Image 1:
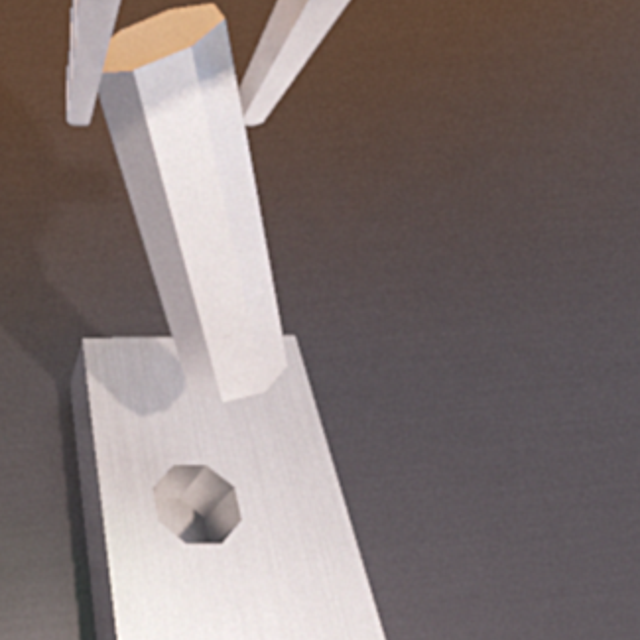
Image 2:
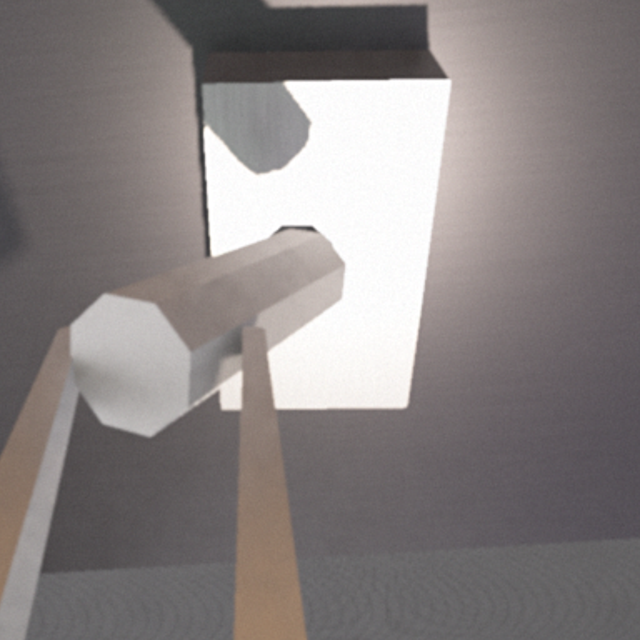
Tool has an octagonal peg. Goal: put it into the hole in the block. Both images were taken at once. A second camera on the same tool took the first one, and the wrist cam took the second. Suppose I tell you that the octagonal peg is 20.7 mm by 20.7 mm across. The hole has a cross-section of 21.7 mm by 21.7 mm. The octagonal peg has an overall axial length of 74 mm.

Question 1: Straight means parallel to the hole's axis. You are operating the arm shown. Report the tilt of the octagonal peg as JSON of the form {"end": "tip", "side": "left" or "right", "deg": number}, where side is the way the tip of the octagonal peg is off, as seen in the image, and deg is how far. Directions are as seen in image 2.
{"end": "tip", "side": "right", "deg": 22}
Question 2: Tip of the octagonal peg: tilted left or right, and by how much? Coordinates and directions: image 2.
Right by 22°
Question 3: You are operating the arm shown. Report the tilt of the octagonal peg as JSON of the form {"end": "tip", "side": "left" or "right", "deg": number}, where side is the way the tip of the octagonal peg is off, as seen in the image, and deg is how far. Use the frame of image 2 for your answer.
{"end": "tip", "side": "right", "deg": 22}
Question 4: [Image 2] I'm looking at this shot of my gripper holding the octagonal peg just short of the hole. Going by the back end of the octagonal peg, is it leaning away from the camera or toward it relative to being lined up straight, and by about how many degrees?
Toward the camera, 23°
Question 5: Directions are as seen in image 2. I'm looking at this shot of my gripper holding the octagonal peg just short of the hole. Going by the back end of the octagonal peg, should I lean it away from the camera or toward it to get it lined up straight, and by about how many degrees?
Away from the camera, 23°
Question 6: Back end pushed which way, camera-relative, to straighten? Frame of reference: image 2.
Away from the camera.
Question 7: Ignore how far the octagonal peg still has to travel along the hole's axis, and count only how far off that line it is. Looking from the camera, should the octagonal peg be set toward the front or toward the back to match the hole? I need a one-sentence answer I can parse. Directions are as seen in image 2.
It should be set toward the back.
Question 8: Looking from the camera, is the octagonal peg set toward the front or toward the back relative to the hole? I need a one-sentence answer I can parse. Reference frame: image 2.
It is set toward the front.
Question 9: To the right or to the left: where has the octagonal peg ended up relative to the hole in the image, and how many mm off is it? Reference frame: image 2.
To the right, 1.5 mm
